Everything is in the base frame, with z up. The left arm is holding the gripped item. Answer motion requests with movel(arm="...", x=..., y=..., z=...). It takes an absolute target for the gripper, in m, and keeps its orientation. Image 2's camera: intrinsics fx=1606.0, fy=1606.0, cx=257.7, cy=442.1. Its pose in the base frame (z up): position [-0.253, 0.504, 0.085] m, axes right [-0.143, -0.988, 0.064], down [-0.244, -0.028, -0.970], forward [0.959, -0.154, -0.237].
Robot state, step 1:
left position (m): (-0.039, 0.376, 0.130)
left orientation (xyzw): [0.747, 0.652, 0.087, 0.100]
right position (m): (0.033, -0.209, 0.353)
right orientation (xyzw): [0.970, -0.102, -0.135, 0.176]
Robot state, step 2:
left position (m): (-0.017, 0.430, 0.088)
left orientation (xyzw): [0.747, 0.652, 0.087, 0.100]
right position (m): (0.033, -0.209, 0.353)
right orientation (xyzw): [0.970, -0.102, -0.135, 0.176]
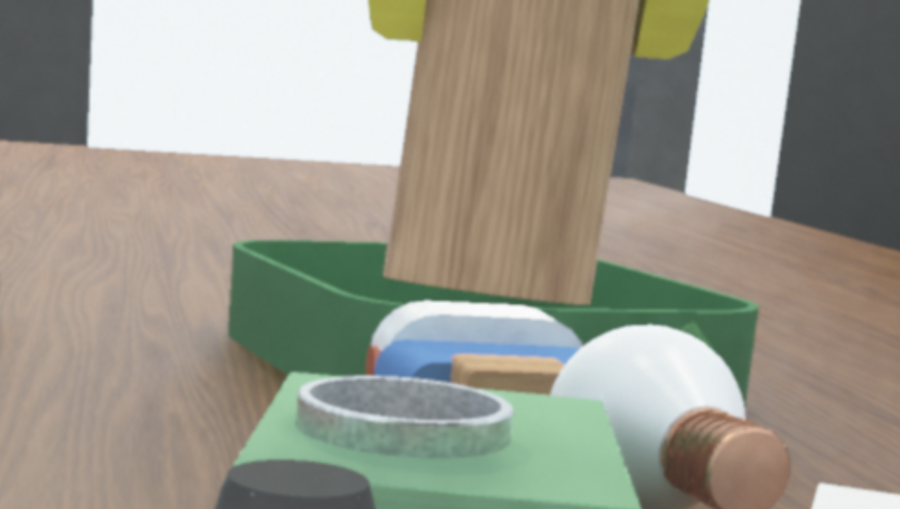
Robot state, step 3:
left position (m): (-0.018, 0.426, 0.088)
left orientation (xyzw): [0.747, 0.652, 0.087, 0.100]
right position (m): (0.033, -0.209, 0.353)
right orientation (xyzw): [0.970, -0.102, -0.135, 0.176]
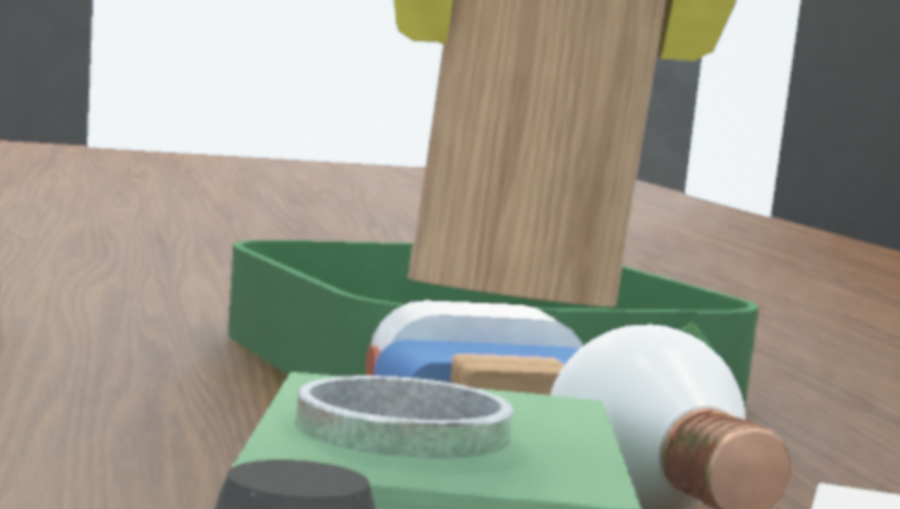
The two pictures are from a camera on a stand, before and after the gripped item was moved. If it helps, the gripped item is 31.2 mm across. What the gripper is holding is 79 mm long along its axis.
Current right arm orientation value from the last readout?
[0.970, -0.102, -0.135, 0.176]
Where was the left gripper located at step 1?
(-0.039, 0.376, 0.130)
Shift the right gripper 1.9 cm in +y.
movel(arm="right", x=0.033, y=-0.190, z=0.353)
